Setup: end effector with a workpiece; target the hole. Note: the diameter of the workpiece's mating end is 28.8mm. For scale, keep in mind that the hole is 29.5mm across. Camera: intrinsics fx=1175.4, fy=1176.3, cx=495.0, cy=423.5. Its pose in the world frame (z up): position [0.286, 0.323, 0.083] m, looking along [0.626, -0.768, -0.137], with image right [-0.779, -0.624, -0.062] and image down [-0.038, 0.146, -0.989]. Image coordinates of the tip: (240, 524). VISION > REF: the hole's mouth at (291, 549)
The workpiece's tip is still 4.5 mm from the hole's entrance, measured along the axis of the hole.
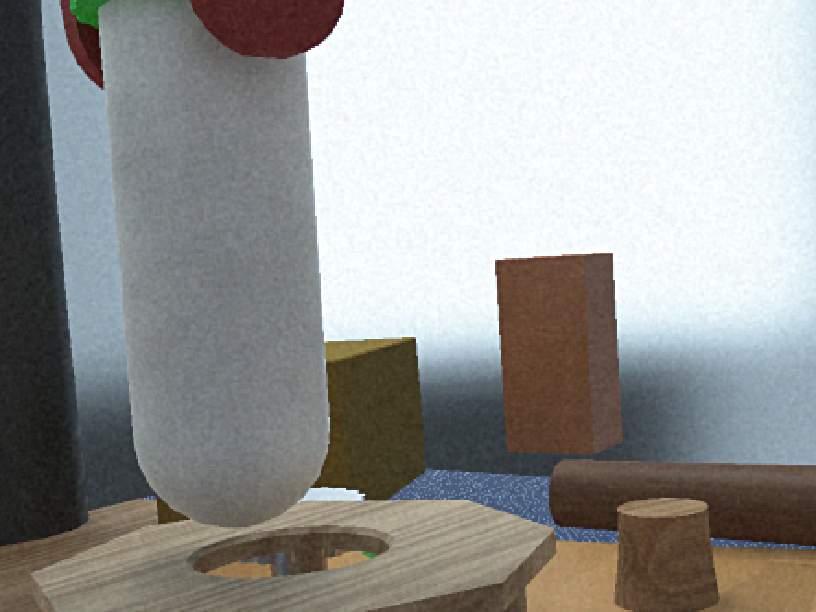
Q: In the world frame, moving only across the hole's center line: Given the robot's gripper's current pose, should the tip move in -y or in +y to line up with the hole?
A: -y

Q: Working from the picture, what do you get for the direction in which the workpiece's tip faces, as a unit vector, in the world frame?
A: [-0.01, 0.03, -1.00]

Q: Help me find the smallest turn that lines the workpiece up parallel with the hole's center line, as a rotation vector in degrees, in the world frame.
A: [-2, 0, 0]

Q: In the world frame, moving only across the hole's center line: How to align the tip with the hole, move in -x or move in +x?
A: -x

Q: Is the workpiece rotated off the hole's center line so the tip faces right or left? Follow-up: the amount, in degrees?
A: 1 degree left

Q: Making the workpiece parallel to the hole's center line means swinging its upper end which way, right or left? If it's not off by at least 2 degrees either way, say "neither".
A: neither

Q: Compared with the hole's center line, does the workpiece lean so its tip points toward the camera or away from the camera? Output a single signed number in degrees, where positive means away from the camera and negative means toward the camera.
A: -1

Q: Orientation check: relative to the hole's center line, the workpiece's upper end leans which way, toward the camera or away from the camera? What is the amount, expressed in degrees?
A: 1 degree away

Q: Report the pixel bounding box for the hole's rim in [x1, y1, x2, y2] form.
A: [192, 527, 387, 575]

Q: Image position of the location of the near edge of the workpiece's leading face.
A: (239, 527)
